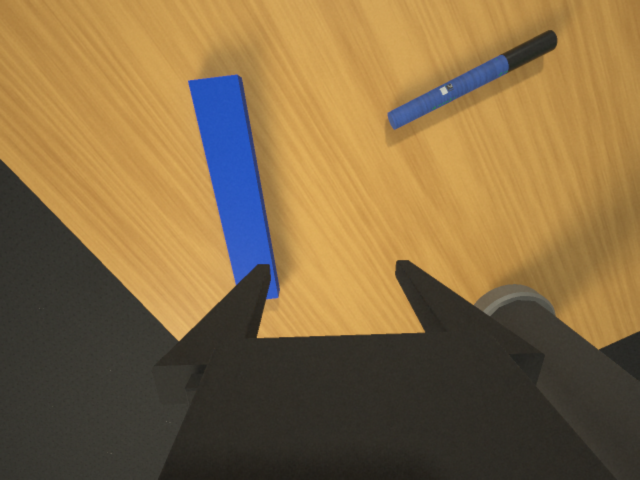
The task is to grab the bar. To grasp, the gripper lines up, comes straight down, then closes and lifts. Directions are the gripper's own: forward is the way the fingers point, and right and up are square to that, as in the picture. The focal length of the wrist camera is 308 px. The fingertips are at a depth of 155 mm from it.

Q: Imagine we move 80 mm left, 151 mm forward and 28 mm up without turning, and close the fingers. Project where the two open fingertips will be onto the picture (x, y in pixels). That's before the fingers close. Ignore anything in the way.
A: [201, 173] and [269, 172]

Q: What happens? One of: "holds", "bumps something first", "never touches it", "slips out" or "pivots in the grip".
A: holds

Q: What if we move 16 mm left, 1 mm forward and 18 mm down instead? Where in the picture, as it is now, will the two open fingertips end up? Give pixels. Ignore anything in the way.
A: [242, 302] and [362, 298]

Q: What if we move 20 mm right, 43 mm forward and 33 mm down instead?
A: [311, 286] and [404, 284]

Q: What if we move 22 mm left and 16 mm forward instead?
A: [232, 260] and [347, 257]

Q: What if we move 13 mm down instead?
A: [272, 294] and [393, 290]

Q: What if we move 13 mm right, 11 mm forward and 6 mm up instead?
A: [295, 252] and [414, 248]

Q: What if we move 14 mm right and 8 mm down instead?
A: [299, 285] and [421, 282]

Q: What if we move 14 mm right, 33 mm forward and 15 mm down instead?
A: [302, 269] and [403, 266]

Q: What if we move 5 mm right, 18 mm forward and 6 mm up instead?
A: [282, 246] and [396, 243]
